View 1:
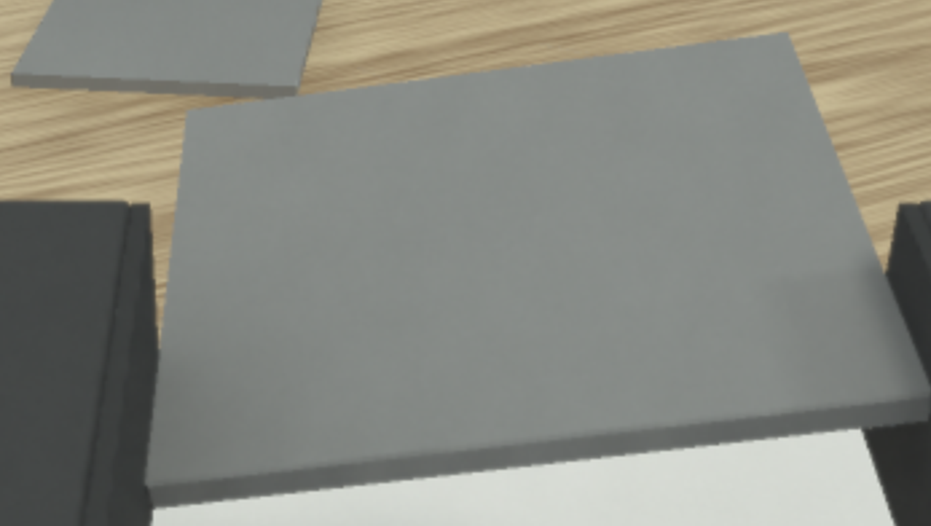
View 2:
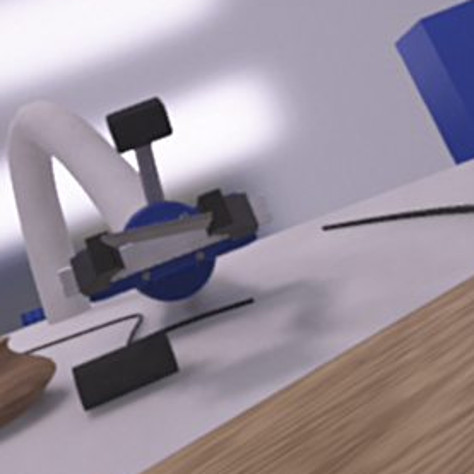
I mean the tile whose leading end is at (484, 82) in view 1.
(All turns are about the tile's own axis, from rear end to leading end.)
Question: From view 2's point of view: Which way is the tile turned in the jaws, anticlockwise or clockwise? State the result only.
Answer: Clockwise
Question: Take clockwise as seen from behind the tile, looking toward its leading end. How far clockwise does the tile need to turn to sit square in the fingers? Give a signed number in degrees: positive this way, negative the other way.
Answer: 9
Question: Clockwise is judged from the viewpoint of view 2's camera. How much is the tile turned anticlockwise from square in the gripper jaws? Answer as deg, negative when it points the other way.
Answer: -9
